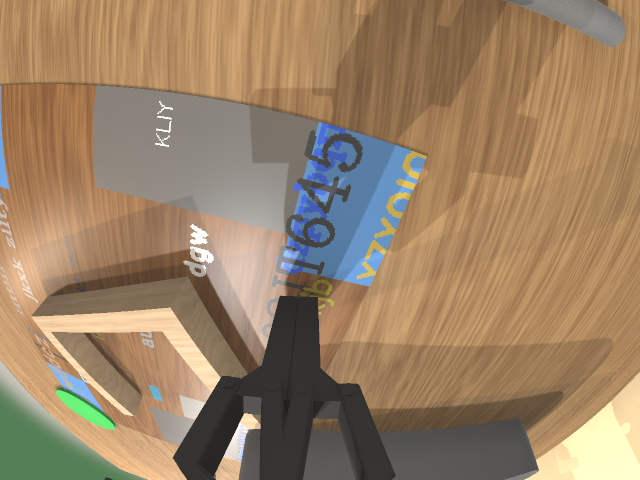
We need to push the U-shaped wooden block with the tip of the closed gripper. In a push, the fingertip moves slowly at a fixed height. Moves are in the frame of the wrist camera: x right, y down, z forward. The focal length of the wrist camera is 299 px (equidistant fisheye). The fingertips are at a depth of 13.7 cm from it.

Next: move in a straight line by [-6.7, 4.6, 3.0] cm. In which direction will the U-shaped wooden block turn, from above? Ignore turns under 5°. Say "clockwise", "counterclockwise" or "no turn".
clockwise

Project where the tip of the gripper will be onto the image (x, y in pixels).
[197, 363]

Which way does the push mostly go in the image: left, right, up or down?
left

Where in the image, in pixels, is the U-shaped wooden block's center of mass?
[129, 352]

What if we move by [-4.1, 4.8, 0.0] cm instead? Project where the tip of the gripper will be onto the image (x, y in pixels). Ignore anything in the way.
[222, 391]
